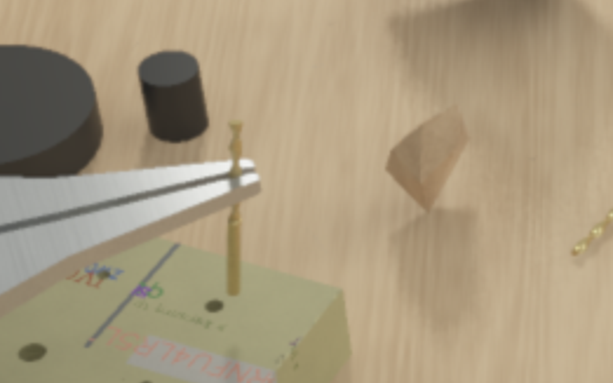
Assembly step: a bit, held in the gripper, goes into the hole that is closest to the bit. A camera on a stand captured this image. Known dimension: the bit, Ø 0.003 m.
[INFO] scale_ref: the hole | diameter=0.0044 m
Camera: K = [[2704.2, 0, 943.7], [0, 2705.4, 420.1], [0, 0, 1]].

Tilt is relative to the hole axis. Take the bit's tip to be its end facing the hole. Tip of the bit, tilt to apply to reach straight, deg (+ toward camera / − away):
9.0°
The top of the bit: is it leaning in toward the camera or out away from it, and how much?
In toward the camera, 9.0 degrees
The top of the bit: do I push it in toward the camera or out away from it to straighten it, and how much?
Out away from the camera, 9.0 degrees
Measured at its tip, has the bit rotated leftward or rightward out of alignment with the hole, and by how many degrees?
Leftward, 7.0°
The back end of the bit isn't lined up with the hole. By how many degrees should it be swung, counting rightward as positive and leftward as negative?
-7.0°
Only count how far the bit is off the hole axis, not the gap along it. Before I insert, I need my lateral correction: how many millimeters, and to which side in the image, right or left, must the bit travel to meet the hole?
4.8 mm, left
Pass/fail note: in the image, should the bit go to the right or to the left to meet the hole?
To the left
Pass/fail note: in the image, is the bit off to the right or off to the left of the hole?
Off to the right
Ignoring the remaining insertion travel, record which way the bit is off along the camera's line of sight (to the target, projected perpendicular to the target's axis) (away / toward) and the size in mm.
Toward, 4.3 mm
